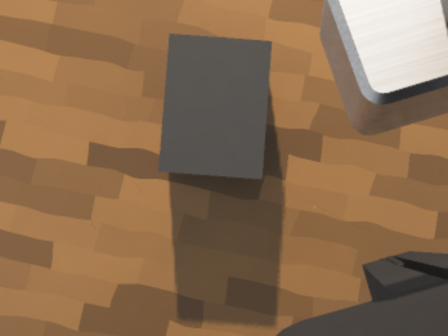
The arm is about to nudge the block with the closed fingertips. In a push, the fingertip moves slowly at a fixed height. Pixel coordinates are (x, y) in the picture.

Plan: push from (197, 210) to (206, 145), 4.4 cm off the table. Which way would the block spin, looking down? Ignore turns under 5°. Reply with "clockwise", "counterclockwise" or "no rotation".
no rotation
